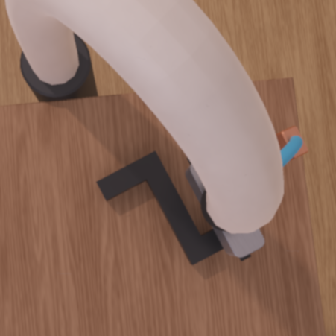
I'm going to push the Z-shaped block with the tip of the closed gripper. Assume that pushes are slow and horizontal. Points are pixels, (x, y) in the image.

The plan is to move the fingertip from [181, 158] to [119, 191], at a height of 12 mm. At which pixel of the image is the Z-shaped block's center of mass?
[173, 207]

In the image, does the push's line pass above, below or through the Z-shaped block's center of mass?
Above it

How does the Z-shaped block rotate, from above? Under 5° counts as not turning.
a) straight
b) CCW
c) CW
b
